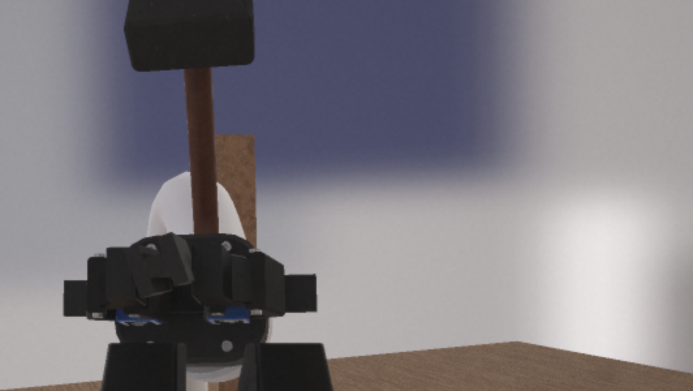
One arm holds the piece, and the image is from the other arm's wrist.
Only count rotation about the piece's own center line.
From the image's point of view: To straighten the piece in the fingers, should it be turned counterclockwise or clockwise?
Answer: clockwise

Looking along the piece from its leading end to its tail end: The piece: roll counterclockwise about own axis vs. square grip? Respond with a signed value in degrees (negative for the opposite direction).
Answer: 18
